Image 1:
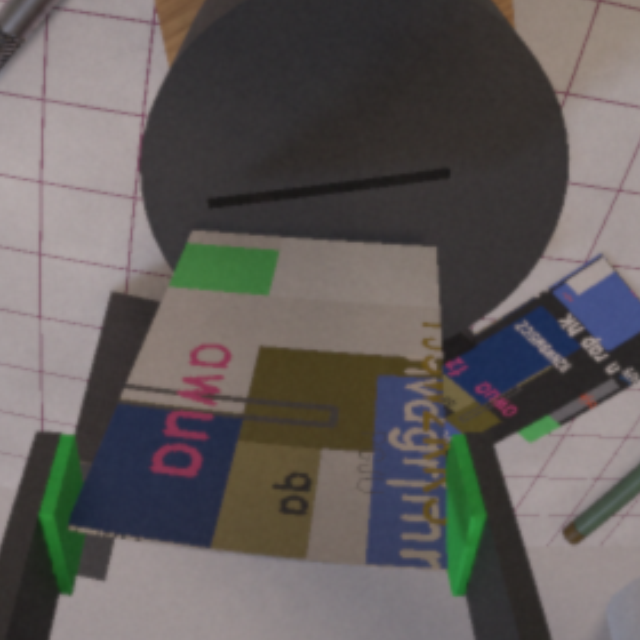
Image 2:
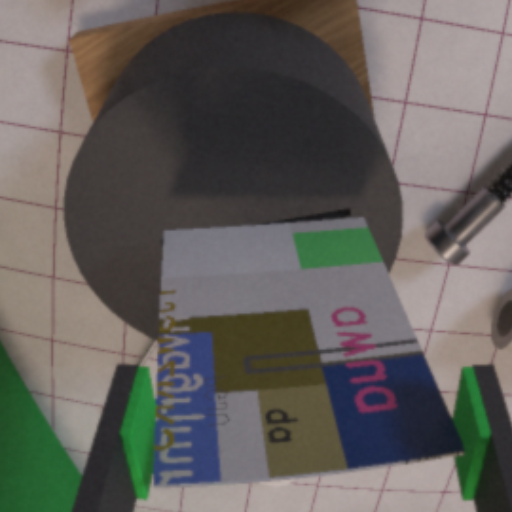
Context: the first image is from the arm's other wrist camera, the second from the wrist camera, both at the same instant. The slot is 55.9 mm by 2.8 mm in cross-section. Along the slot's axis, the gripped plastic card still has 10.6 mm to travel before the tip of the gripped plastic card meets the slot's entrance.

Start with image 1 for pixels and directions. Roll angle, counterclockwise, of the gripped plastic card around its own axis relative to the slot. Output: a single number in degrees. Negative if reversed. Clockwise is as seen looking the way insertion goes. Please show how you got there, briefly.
Across its tip, its midline runs from (198, 232) to (429, 248)
Matched to the slot, that would run from (201, 248) to (429, 231)
So it's rolled about 10° clockwise
Answer: -10
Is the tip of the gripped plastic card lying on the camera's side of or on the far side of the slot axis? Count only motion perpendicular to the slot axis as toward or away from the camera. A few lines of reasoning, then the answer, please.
Image 1: tip at (313, 240), slot at (327, 189)
Image 2: tip at (265, 225), slot at (254, 228)
Let g be the gap along the axis, d the offset away from image 1's camera, and s the offset to the right in image 1
s ≈ -3.3 mm
In image 1 it looks 11.3 mm out along the axis: 0.46 g + 0.89 d + 0.02 s = 11.3
In image 2 it looks -0.9 mm out along the axis: 0.52 g - 0.85 d + 0.06 s = -0.9
Solving: g = 10.6 mm, d = 7.3 mm
Answer: Far side
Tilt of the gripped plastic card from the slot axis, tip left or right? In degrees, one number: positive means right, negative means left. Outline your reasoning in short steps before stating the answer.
Tip at (313, 240)
50 mm back along its center line: (284, 391)
If it were straight, that would be at (309, 390)
The difference has a component of 25.2 px left
At about 5.9 px/mm, that's 25.2 / 5.9 = 4.3 mm
Its back end leans asin(4.3 / 50) = 5° that way, so its tip points right
Answer: 5
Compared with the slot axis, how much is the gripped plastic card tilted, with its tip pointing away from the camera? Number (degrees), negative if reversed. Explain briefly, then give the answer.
Tip at (313, 240)
50 mm back along its center line: (284, 391)
If it were straight, that would be at (309, 390)
The difference has a component of 2.2 px away from the camera
At about 4.38 px/mm, that's 2.2 / 4.38 = 0.5 mm
Its back end leans asin(0.5 / 50) = 1° that way, so its tip points towards the camera
Answer: -1
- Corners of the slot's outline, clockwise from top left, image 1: (206, 198), (449, 167), (450, 178), (208, 209)
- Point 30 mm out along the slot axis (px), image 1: (329, 259)
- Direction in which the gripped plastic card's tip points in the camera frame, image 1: [0.15, -0.38, 0.91]
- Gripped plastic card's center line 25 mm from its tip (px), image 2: (274, 278)
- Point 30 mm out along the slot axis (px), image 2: (254, 290)
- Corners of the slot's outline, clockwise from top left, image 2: (159, 239), (350, 207), (351, 216), (162, 247)
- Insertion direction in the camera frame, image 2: [-0.05, -0.36, 0.93]
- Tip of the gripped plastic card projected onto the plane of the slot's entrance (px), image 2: (264, 206)
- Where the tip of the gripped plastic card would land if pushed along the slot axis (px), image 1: (313, 217)
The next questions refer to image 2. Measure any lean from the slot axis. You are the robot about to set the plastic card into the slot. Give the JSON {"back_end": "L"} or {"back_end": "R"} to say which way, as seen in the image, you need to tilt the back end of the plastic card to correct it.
{"back_end": "L"}
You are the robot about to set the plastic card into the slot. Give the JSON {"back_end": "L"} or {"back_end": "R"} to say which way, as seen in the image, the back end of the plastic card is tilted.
{"back_end": "R"}
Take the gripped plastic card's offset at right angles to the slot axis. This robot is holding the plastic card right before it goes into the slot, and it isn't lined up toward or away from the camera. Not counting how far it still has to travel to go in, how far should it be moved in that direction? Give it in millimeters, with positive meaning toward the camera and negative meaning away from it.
-7.5 mm
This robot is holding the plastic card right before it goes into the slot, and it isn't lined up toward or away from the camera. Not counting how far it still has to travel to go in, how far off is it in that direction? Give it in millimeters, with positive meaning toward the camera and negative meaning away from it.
+7.5 mm
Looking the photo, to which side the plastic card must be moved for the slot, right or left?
Left
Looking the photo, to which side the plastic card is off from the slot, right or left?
Right
